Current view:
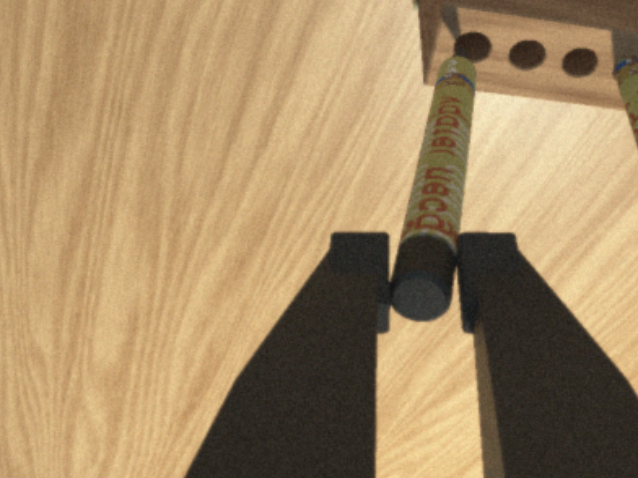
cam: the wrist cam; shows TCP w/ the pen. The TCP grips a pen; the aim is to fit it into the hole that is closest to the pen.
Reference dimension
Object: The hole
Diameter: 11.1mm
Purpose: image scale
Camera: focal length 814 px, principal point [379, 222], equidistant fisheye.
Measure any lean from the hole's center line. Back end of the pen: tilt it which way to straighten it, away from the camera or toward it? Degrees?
Away from the camera, 20°
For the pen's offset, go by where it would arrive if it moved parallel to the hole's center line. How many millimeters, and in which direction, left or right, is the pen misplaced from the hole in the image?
3 mm, left
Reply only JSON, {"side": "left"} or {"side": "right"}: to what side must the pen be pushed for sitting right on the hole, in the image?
{"side": "right"}
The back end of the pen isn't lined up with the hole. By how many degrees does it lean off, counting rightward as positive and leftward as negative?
-5°
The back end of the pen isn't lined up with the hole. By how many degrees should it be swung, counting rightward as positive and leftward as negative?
+5°
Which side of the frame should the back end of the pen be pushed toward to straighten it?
Right
